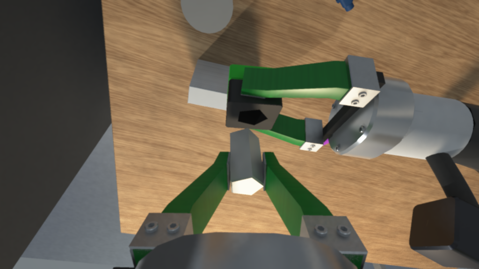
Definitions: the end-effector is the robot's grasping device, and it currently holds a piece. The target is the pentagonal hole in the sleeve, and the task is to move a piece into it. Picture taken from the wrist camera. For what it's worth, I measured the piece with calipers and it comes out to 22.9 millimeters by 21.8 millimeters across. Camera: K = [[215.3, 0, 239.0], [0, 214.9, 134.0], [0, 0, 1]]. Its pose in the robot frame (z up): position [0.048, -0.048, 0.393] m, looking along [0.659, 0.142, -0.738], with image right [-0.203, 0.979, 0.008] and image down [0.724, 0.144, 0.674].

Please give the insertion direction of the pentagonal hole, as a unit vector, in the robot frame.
[-0.36, -0.05, -0.93]
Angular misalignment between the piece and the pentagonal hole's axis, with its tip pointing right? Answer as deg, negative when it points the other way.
-4
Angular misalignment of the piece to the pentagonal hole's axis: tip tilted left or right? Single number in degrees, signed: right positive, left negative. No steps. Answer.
-4
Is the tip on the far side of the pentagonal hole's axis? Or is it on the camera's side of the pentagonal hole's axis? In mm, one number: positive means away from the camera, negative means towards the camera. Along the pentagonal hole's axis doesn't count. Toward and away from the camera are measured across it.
7.6
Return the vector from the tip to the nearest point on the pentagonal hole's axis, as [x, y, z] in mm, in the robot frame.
[-8.4, 4.8, 3.0]
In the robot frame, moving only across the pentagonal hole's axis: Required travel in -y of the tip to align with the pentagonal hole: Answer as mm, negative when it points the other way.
-4.8
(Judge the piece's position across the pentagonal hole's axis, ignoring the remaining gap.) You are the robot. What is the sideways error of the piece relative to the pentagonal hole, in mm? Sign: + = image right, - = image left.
-6.7 mm
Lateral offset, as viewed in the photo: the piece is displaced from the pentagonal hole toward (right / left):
Left
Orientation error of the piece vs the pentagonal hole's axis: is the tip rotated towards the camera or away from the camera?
away
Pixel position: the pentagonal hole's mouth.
[251, 117]
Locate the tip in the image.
[243, 137]
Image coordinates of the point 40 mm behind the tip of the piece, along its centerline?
[246, 182]
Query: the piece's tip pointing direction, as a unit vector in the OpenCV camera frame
[-0.04, -0.71, 0.70]
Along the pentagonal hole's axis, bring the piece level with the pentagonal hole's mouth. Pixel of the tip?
[243, 122]
